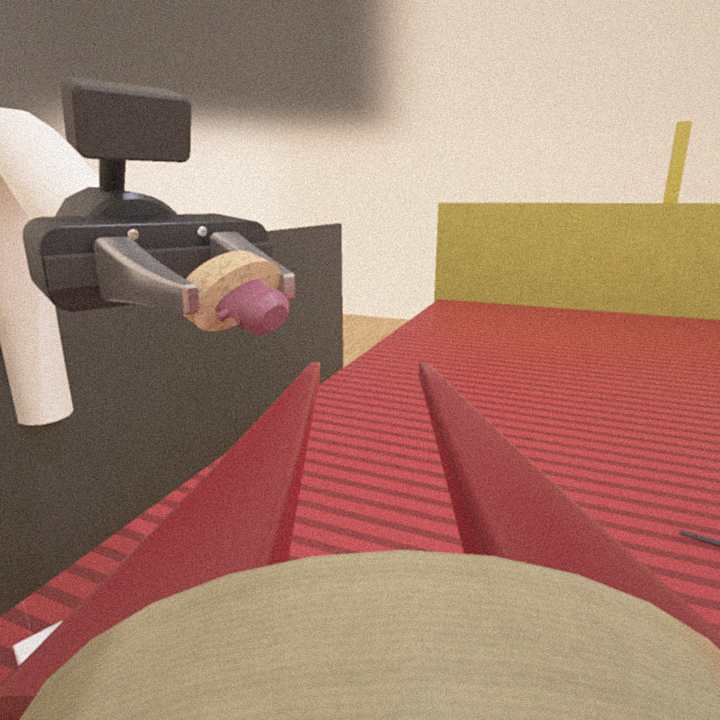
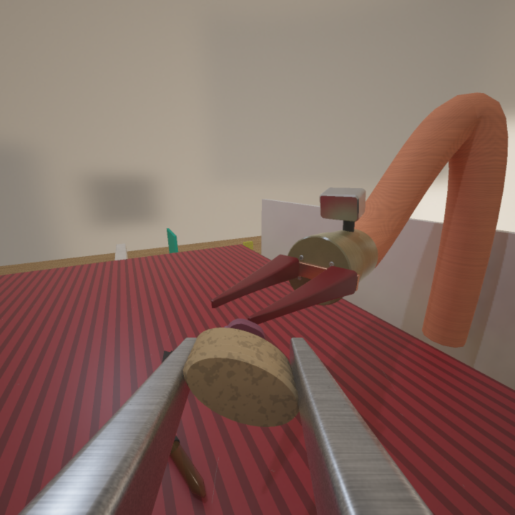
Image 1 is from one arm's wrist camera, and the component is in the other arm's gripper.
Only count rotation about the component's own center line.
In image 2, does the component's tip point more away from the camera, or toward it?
Away

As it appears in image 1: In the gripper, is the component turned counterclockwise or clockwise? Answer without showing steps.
Counterclockwise

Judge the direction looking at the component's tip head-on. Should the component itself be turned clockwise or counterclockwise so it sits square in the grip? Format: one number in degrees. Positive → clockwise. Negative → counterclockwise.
26
